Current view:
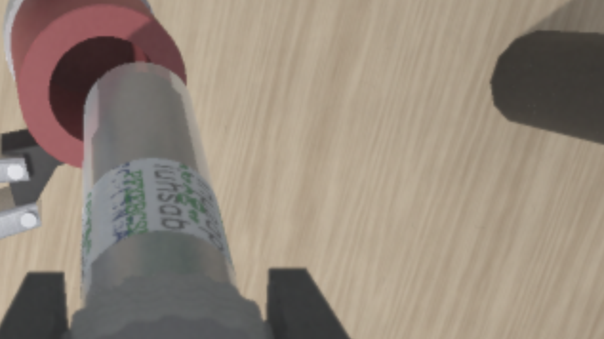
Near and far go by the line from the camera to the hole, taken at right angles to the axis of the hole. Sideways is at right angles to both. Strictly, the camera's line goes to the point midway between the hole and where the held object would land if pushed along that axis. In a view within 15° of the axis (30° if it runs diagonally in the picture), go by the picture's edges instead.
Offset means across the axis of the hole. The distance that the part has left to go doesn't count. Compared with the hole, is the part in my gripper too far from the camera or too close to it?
It's too far from the camera.
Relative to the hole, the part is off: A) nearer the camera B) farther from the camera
B
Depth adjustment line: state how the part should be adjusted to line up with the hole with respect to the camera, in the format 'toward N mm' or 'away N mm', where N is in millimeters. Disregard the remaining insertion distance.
toward 3 mm
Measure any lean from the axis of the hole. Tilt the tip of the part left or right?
Left
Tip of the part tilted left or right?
Right
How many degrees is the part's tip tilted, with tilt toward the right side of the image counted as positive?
9°
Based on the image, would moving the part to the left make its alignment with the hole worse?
No
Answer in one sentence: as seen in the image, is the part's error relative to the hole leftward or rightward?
Its error is rightward.
